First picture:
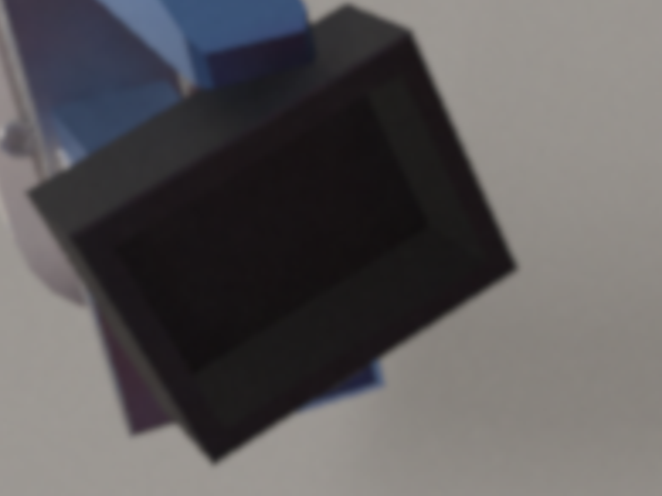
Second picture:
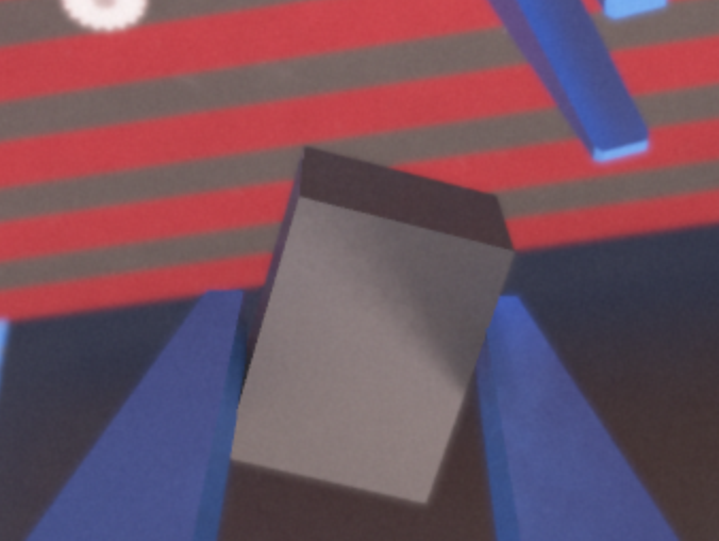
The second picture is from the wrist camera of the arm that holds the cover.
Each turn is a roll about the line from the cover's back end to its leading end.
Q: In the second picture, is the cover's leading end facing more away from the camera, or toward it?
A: away

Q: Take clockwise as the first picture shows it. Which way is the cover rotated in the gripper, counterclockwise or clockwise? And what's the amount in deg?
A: 15 degrees counterclockwise
